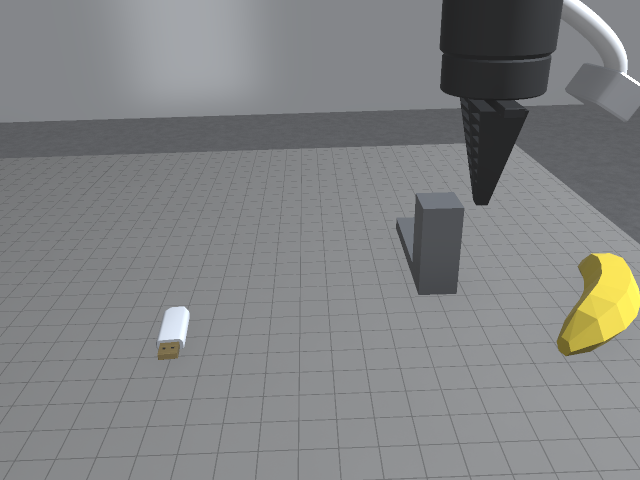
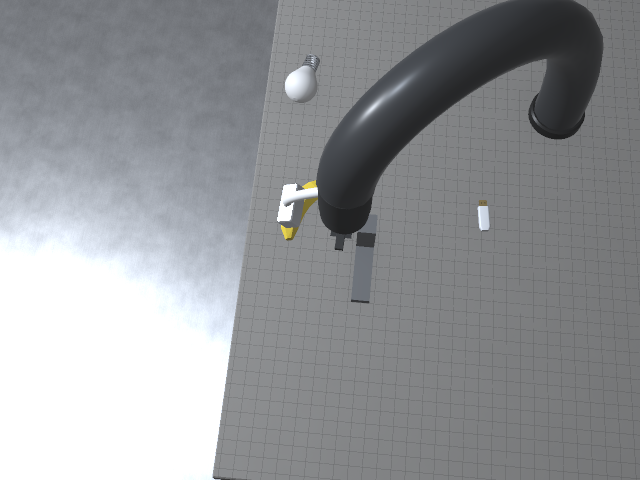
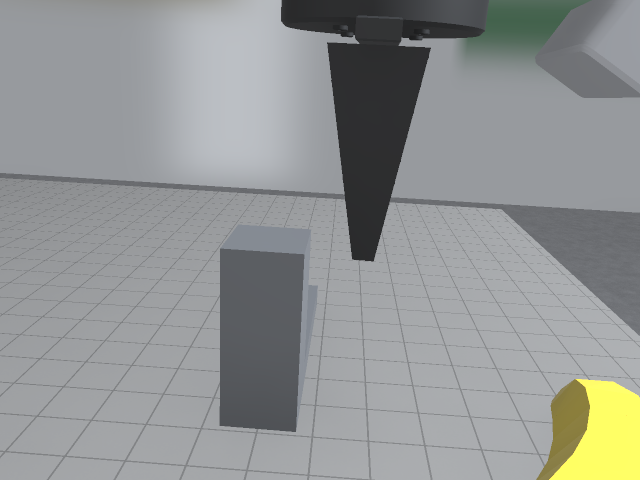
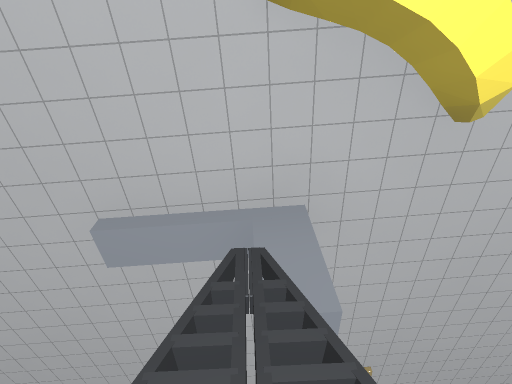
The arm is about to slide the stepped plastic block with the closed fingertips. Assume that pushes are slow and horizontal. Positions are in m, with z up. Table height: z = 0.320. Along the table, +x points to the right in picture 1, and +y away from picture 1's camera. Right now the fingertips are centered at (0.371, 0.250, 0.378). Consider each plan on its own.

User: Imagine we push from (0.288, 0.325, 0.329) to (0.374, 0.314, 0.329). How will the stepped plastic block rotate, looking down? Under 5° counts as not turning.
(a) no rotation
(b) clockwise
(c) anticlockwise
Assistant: b

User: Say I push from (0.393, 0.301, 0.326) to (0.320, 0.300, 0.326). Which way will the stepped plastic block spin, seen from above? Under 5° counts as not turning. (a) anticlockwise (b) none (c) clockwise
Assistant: a

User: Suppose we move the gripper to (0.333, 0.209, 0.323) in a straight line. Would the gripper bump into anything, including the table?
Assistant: Yes

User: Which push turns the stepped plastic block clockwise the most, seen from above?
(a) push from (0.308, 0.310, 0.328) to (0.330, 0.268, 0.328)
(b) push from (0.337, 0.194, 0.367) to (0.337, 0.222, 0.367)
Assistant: (a)
